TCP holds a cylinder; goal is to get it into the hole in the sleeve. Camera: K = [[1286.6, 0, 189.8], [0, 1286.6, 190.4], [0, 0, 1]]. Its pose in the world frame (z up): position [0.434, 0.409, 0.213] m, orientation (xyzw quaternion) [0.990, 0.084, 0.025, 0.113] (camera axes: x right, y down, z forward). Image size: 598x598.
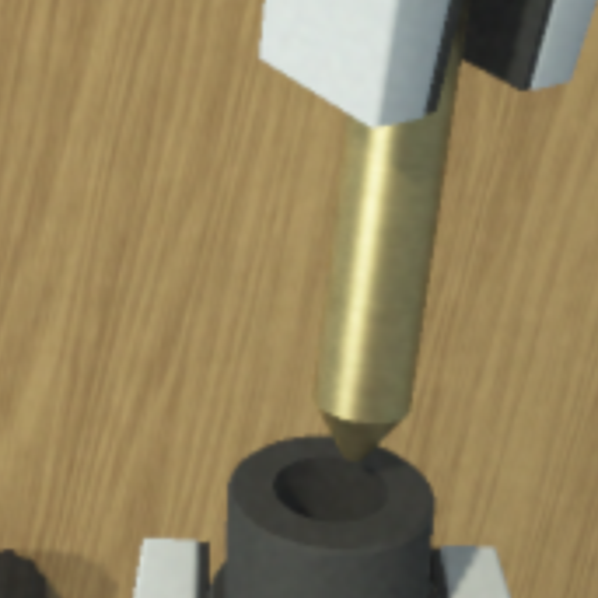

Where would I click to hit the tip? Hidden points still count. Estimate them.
[353, 456]
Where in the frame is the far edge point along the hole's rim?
[333, 457]
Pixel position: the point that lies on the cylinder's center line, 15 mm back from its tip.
[375, 290]
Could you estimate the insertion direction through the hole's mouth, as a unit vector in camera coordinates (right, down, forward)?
[-0.01, 0.93, 0.36]
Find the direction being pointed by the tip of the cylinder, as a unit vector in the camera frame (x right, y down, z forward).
[-0.09, 0.96, 0.25]
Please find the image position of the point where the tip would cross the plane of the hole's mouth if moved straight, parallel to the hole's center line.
[351, 486]
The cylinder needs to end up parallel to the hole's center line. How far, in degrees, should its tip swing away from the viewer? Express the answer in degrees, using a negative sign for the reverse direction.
7
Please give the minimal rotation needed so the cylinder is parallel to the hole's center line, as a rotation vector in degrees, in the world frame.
[6, 0, 5]
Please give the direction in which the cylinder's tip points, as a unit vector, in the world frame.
[0.08, -1.00, -0.03]
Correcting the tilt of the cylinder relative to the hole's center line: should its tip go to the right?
Yes
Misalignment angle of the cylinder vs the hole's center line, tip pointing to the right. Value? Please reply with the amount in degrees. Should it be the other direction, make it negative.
-4
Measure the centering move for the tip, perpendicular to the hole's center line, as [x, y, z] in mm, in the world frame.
[-1.8, -0.3, 0.2]
